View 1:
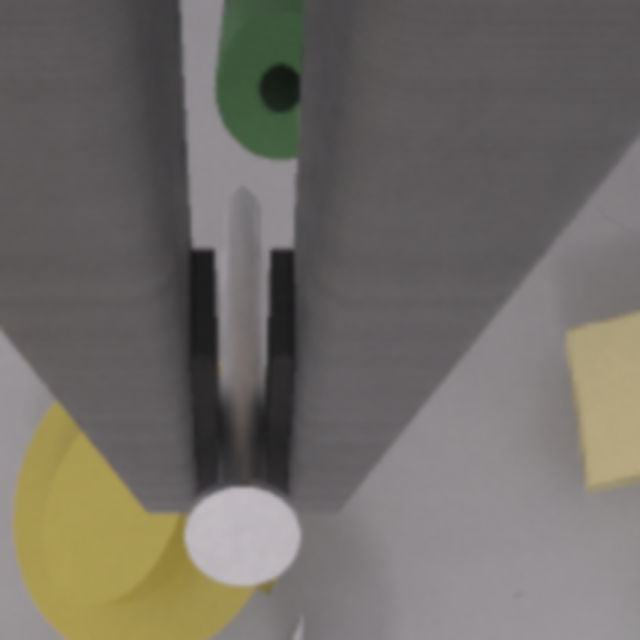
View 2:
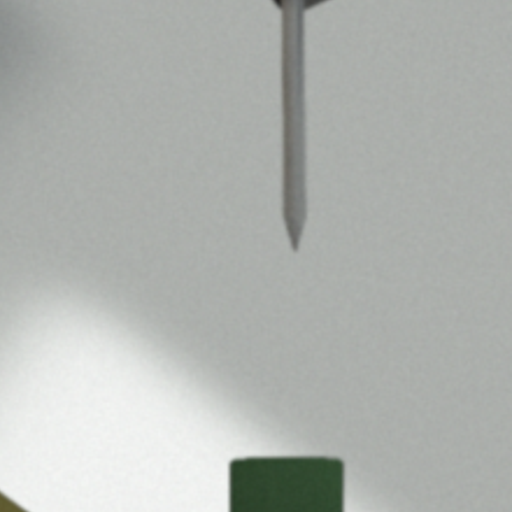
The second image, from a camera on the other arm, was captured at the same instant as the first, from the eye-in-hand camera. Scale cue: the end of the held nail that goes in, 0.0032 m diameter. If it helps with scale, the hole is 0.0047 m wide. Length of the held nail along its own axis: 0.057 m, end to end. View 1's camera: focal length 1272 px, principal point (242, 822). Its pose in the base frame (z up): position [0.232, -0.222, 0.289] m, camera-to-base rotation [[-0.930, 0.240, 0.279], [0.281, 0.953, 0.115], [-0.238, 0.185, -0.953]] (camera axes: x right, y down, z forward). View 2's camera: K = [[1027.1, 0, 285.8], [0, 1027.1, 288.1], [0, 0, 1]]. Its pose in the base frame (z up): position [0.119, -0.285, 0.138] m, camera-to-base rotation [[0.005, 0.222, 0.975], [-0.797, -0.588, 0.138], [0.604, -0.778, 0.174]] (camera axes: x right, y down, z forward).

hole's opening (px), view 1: (281, 90)
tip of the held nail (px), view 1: (242, 188)
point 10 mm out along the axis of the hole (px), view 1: (281, 122)
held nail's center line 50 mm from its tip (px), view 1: (242, 480)
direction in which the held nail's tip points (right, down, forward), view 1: [0.00, -0.72, 0.69]
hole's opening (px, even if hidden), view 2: (286, 459)
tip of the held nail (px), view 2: (295, 252)
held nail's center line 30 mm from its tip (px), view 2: (293, 42)
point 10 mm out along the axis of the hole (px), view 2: (286, 378)
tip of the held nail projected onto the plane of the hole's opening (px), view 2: (295, 460)
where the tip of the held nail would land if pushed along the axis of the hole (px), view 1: (247, 91)
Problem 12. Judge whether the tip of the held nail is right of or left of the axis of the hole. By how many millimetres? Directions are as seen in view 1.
left, 3.6 mm
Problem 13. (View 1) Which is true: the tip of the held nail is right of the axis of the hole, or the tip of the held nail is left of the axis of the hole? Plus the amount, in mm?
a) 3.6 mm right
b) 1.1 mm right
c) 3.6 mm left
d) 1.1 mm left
c
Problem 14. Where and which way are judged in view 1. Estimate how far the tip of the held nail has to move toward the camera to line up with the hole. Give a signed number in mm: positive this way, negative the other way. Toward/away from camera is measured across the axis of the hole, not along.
+0.2
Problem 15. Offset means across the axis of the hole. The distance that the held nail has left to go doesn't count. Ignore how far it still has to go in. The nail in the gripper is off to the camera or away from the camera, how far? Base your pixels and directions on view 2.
Away from the camera, 3.4 mm.
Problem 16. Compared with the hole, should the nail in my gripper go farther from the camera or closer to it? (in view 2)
It should go closer to the camera.
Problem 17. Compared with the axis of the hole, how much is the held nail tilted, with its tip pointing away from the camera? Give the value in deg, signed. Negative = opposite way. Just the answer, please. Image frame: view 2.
+1
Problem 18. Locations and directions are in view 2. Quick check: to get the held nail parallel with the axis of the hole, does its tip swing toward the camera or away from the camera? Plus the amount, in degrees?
toward, 1 degree
